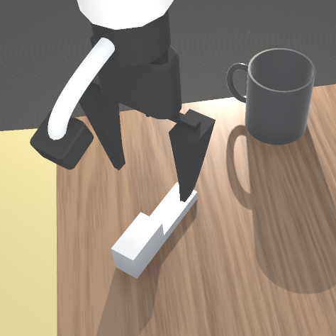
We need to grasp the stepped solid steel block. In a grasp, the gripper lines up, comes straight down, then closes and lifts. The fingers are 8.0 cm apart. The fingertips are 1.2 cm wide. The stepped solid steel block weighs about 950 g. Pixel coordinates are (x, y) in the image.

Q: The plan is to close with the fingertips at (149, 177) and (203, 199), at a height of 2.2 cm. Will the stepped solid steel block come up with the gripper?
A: No.
